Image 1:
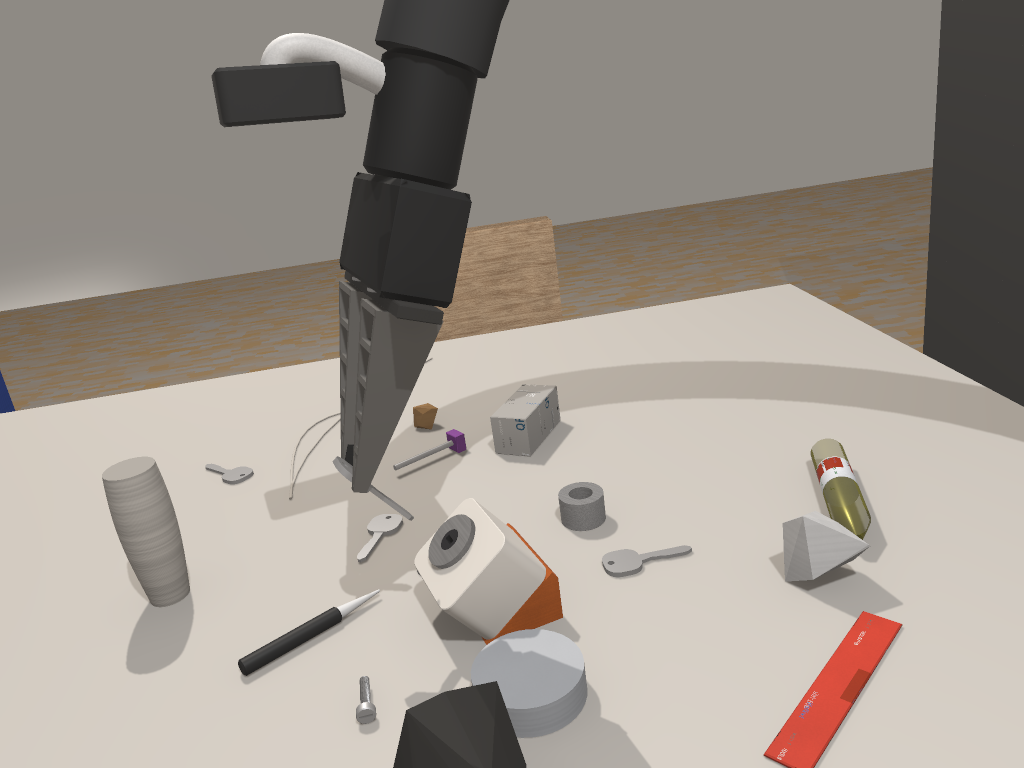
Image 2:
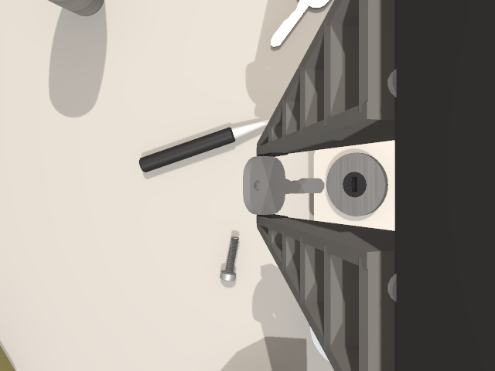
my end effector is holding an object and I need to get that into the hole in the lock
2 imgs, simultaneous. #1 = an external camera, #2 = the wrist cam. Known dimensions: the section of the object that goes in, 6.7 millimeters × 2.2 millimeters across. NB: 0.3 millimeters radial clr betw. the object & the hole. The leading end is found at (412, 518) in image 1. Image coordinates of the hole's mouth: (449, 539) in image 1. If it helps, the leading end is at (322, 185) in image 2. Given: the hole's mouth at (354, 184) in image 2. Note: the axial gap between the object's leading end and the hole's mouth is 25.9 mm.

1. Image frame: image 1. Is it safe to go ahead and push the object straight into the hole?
No. Swing the object's rear end 2° towards the camera, pivoting on its leading end. Shift the object 2.8 mm up in the image and 1.0 mm towards the camera. Then slide it straight in.
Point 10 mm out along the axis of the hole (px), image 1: (436, 530)
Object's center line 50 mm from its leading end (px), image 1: (341, 465)
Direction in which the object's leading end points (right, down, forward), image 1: [0.66, 0.61, 0.45]
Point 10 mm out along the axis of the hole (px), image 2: (344, 185)
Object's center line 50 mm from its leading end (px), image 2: (252, 185)
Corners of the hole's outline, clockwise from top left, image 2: (351, 177), (357, 177), (357, 192), (351, 192)
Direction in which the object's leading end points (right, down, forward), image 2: [0.65, 0.00, 0.76]
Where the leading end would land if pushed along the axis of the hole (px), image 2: (349, 183)
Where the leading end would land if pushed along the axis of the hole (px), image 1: (445, 543)
